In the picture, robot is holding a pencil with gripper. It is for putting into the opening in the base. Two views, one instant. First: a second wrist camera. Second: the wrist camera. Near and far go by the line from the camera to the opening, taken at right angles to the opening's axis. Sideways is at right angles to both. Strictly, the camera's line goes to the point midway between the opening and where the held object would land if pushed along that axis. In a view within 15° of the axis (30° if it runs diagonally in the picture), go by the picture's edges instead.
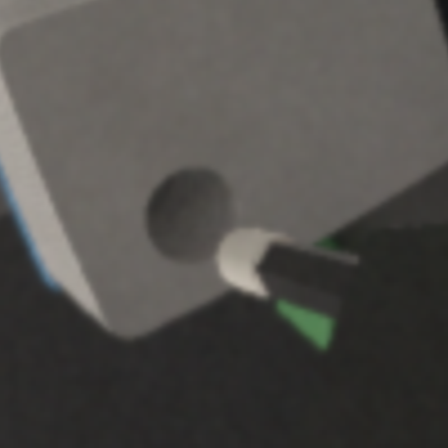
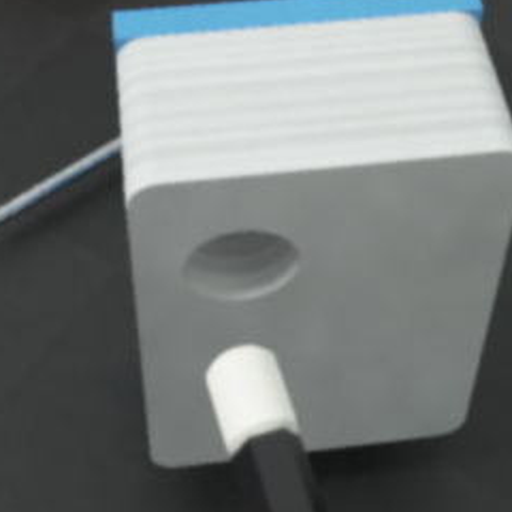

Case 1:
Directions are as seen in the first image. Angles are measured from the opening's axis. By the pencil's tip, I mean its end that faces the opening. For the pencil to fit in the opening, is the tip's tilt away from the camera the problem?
Yes

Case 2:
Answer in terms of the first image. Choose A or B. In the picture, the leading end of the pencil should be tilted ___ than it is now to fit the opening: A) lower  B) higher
B

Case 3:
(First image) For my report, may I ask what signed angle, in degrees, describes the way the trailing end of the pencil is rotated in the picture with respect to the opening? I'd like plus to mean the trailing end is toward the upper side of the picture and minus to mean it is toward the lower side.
+5°

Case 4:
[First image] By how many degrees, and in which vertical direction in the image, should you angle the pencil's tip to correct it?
5° up

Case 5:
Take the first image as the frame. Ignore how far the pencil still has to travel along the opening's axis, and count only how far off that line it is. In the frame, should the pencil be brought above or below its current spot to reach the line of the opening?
Above

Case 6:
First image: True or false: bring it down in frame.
False

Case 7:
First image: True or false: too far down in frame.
True
